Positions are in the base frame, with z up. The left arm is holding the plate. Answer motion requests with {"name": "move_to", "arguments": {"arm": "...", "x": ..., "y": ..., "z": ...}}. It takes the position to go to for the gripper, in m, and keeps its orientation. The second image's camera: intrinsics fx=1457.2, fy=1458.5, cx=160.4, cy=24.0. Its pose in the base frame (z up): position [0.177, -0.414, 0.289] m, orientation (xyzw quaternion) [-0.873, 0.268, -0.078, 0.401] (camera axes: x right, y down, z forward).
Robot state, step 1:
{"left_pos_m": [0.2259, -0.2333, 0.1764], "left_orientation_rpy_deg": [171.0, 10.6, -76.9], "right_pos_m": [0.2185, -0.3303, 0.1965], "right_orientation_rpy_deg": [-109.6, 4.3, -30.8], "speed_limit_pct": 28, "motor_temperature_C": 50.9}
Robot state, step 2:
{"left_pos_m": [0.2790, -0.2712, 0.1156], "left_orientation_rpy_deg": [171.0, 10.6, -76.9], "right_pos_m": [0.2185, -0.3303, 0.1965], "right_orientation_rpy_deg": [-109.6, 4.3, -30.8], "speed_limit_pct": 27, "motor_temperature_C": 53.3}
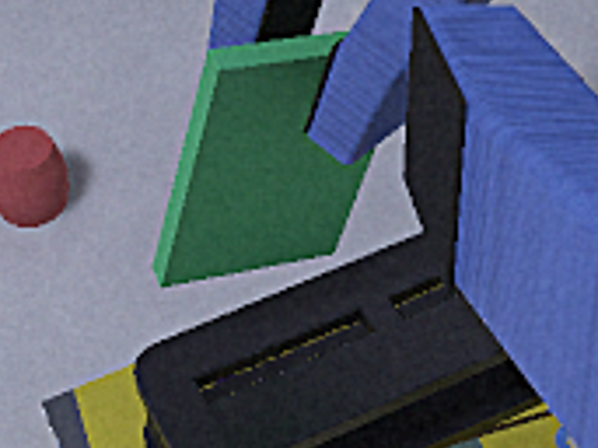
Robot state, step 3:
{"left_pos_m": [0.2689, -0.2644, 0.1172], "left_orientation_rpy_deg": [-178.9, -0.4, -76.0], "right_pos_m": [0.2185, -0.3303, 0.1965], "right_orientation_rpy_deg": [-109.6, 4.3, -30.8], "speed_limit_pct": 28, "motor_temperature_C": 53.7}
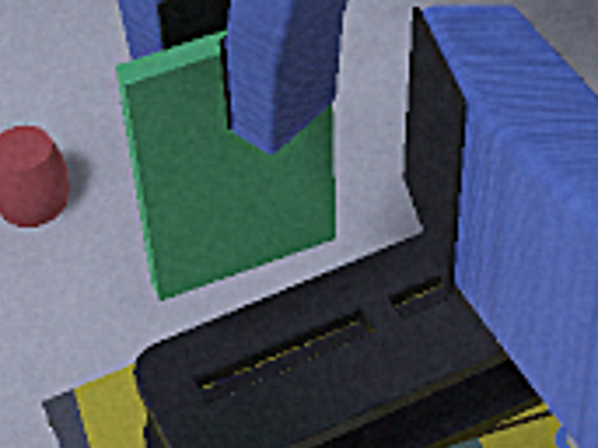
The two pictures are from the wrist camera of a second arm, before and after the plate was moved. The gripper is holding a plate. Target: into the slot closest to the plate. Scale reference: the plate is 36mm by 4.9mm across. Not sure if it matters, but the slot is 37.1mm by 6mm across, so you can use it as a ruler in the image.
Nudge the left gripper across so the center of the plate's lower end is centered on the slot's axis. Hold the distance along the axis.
{"name": "move_to", "arguments": {"arm": "left", "x": 0.2732, "y": -0.2710, "z": 0.1172}}

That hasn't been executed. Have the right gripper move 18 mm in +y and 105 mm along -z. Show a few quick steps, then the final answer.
Now at [0.2185, -0.3303, 0.1965]
Move by [0.0000, 0.0180, -0.1050]
x: 0.2185 + 0.0000 = 0.2185
y: -0.3303 + 0.0180 = -0.3123
z: 0.1965 - 0.1050 = 0.0915
So: {"name": "move_to", "arguments": {"arm": "right", "x": 0.2185, "y": -0.3123, "z": 0.0915}}
